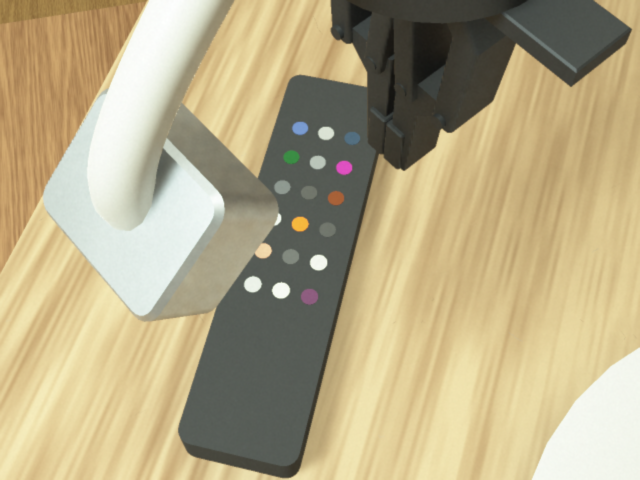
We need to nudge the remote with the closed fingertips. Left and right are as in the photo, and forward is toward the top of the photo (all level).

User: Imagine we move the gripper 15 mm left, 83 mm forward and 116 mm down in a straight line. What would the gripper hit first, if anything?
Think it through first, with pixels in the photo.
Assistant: Path of the gripper's tip: (401, 141) to (347, 134)
Height above the table: 107 mm to -9 mm
After 111 mm, a finger hits the remote at (353, 154).
Answer: The remote
